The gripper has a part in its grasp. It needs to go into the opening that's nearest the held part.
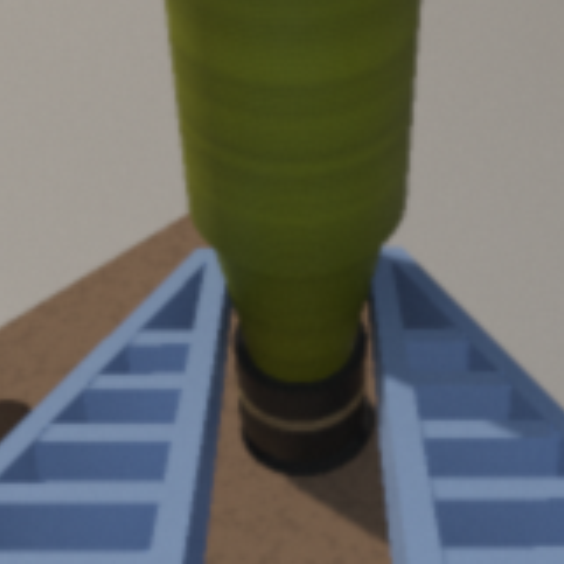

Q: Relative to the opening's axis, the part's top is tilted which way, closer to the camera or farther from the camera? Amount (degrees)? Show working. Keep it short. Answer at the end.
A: If it were straight, the part would be seen about 42° from end-on
It's seen about 36° from end-on
Its top leans 42 - 36 = 6° closer to the camera, so its bottom points farther from the camera
Answer: 6° closer

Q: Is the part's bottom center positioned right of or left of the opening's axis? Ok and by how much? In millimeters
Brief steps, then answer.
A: Bottom at [301, 410], opening at [307, 421]
Gap along the axis ≈ 3.0 mm
Pushed straight in, it lands at [304, 427]
Its miss has a component of 3.6 px left
Scale that way ≈ 8.49 px/mm
Offset = 3.6 / 8.49 = 0.4 mm
Answer: 0.4 mm left

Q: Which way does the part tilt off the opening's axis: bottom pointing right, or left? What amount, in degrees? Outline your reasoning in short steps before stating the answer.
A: Bottom at [301, 410]
50 mm back along its center line: [294, 60]
If it were straight, that would be at [238, 32]
The difference has a component of 49.8 px right
At about 11.53 px/mm, that's 49.8 / 11.53 = 4.3 mm
Its top leans asin(4.3 / 50) = 5° that way, so its bottom points left
Answer: 5° left
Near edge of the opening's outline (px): [315, 471]
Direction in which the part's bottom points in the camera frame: [0.01, 0.73, 0.68]
